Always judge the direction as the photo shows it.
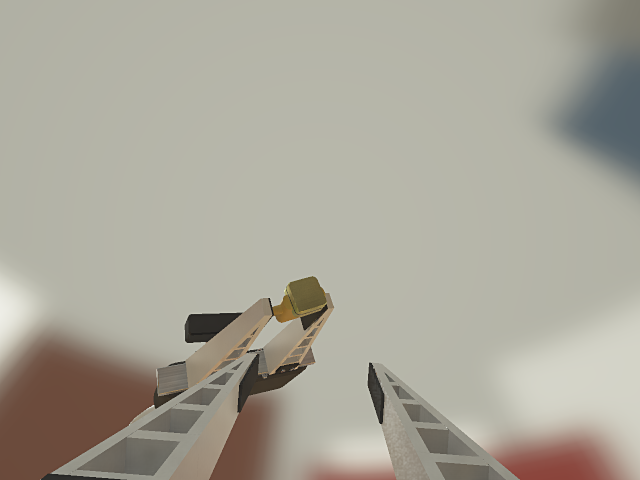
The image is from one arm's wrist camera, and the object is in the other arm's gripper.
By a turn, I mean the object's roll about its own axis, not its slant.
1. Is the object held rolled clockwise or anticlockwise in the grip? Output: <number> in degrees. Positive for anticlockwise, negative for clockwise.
+8

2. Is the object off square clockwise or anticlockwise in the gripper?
anticlockwise

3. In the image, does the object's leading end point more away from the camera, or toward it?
toward
